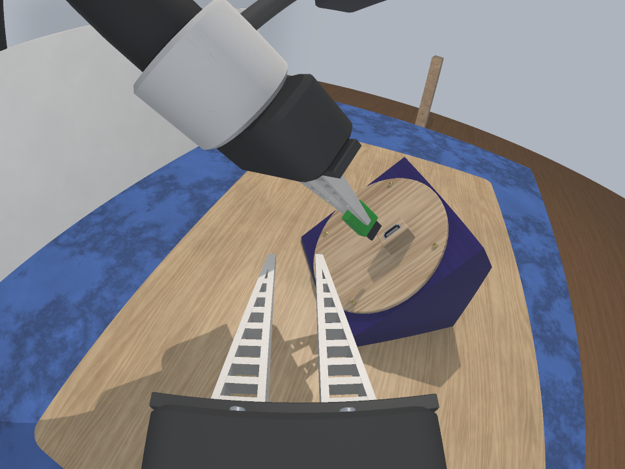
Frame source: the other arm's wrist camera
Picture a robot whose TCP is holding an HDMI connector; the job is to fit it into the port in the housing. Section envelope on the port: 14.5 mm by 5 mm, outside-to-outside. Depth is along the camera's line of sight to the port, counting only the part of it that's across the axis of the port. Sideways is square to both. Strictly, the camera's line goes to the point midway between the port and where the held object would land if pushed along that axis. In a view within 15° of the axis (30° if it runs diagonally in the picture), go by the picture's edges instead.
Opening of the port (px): [391, 230]
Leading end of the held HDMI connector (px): [375, 233]
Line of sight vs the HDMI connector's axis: 54°
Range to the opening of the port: 26.4 cm
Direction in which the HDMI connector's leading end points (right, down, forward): [0.68, 0.56, 0.47]
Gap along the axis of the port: 1.0 cm
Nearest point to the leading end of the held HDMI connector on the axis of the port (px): [386, 224]
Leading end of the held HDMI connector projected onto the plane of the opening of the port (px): [381, 239]
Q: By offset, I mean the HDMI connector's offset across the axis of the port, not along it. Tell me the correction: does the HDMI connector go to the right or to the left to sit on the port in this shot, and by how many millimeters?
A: To the right, 11 millimeters
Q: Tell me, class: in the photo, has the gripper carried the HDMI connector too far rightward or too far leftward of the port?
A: It has carried it too far leftward.
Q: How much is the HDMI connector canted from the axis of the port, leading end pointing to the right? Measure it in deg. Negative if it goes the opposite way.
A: 2
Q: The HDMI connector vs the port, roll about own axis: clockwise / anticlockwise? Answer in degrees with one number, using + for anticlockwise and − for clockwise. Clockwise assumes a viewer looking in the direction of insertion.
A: 31
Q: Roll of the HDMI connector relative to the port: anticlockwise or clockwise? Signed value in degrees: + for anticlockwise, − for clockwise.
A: 31
